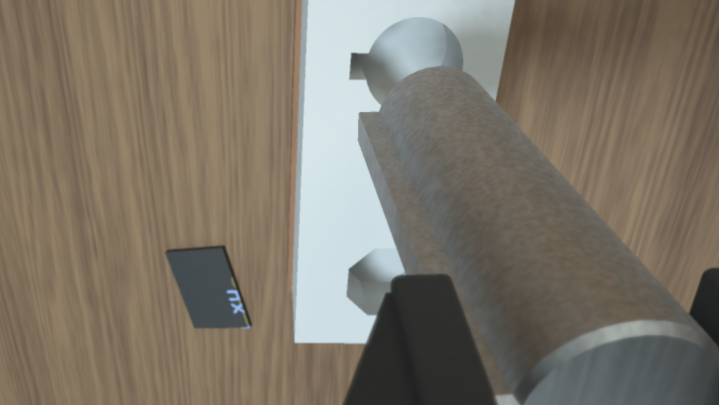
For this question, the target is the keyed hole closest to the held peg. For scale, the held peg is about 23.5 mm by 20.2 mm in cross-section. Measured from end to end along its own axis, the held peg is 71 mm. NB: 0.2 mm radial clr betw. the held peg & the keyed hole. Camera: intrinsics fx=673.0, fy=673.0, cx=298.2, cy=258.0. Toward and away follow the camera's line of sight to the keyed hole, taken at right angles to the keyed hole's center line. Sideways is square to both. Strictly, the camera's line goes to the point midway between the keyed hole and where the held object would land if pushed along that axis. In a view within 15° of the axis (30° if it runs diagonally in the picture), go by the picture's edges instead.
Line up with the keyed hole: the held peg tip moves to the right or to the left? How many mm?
Right, 2.3 mm

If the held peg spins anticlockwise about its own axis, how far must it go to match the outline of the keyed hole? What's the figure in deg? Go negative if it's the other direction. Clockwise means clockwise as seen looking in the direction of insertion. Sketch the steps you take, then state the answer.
Across its leading end, its midline runs from [371, 124] to [492, 118]
Matched to the keyed hole, that would run from [371, 120] to [491, 121]
So it's rolled about 3° anticlockwise
=> -3

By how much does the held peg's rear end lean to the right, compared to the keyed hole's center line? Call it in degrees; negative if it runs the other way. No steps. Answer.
1

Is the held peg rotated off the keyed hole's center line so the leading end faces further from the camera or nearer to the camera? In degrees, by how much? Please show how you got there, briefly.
If it were straight, the held peg would be seen about 24° from end-on
It's seen about 26° from end-on
Its rear end leans 26 - 24 = 2° further from the camera, so its leading end points nearer to the camera
=> Nearer, 2 degrees

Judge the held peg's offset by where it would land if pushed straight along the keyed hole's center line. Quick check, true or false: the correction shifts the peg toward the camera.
True

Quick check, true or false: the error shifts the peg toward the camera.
False
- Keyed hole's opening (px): [414, 67]
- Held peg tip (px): [431, 121]
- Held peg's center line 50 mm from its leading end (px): [533, 280]
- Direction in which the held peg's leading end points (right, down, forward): [-0.07, -0.54, 0.84]
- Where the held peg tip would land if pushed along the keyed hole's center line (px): [406, 77]
